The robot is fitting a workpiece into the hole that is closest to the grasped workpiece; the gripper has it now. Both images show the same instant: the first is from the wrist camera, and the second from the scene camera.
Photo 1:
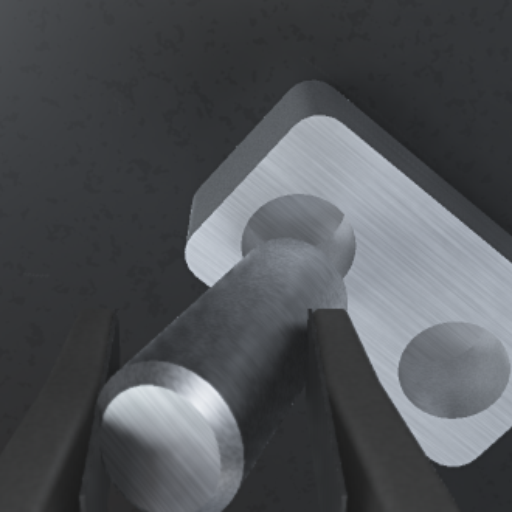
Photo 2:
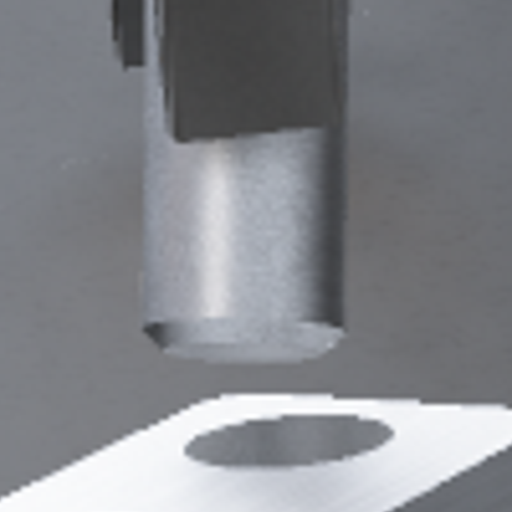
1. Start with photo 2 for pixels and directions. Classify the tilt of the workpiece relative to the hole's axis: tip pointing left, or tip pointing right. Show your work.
Tip at (243, 352)
10 mm back along its center line: (244, 248)
If it were straight, that would be at (233, 250)
The difference has a component of 11.3 px right
At about 10.63 px/mm, that's 11.3 / 10.63 = 1.1 mm
Its rear end leans asin(1.1 / 10) = 6° that way, so its tip points left
So: Left
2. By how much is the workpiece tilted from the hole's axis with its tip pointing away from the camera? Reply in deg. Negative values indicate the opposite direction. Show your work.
If it were straight, the workpiece would be seen about 76° from end-on
It's seen about 97° from end-on
Its rear end leans 97 - 76 = 21° away from the camera, so its tip points toward the camera
So: -21
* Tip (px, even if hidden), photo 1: (294, 291)
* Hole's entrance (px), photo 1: (298, 246)
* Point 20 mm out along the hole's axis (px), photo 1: (304, 309)
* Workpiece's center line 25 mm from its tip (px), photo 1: (242, 351)
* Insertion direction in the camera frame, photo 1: [0.04, -0.25, 0.97]
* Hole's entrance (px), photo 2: (289, 440)
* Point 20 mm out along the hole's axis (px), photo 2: (269, 239)
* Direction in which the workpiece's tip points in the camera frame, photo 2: [0.00, 1.00, -0.09]
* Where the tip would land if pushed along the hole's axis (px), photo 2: (252, 442)
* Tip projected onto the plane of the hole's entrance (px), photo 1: (291, 263)
